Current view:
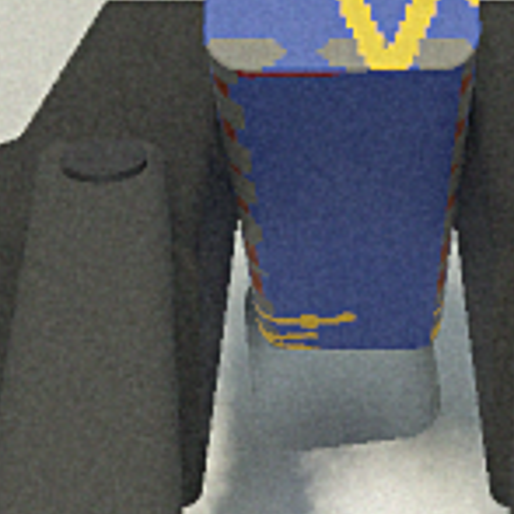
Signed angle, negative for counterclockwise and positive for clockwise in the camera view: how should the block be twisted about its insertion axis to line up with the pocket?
-7°

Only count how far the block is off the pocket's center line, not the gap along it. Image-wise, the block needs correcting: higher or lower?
Lower

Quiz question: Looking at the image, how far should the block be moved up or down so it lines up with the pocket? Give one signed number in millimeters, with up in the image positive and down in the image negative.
-0.8 mm

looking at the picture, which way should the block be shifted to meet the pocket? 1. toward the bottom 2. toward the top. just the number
1
